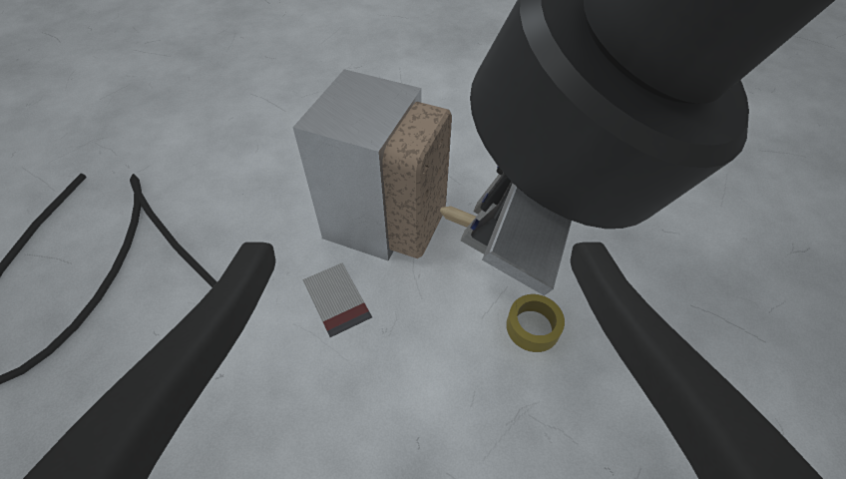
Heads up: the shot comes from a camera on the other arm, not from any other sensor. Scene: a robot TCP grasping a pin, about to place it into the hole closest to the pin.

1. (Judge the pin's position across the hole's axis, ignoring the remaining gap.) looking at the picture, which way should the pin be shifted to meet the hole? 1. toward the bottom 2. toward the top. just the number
2

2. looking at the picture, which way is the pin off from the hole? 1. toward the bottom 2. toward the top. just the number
1

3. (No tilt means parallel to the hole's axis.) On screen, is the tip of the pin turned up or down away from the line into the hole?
up

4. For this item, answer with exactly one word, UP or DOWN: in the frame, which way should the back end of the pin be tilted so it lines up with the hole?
UP

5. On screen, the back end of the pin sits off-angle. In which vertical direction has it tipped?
Down
